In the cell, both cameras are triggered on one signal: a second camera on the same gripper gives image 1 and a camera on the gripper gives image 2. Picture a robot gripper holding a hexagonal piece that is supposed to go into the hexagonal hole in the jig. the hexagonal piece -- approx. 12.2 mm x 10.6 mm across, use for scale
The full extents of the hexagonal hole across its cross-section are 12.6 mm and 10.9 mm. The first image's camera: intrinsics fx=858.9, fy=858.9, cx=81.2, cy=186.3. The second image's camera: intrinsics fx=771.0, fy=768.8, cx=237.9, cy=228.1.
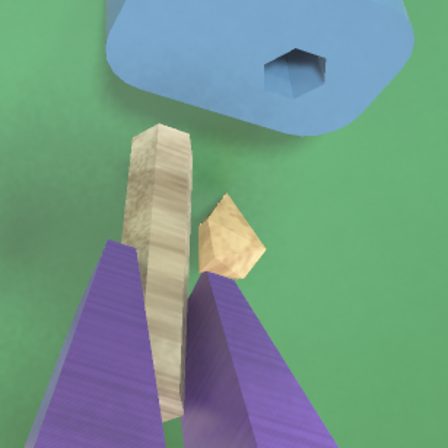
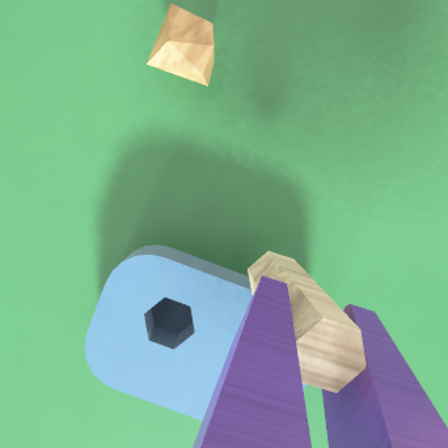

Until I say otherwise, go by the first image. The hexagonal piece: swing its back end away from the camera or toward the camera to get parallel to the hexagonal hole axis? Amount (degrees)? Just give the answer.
Away, 6°
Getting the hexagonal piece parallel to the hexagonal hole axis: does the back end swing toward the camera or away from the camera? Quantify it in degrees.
Away, 6°
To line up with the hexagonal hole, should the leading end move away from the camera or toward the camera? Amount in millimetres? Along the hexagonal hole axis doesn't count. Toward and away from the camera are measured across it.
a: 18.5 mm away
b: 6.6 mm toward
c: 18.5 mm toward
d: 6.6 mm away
b
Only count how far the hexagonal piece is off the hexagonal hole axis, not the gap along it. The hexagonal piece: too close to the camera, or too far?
Too far
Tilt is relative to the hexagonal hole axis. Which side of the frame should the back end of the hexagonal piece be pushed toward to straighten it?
Right
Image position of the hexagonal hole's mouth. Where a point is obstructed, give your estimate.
x=294, y=74
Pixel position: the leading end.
x=162, y=148
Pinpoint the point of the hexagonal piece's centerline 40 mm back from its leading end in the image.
x=150, y=321
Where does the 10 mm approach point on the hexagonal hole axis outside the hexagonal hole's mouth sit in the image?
x=302, y=113
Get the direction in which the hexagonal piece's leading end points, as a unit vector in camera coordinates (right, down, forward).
[0.11, -0.70, 0.70]
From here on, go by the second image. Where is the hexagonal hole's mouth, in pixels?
x=169, y=323
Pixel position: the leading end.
x=273, y=277
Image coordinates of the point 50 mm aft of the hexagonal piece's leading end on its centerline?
x=323, y=346
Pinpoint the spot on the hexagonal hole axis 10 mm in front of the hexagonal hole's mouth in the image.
x=166, y=332
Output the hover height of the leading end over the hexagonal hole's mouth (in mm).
7.9 mm
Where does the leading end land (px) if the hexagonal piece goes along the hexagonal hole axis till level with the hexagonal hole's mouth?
x=270, y=272
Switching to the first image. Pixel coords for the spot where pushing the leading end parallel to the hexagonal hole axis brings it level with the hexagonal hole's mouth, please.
x=161, y=118
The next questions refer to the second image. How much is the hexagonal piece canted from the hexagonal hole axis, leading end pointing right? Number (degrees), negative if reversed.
-5
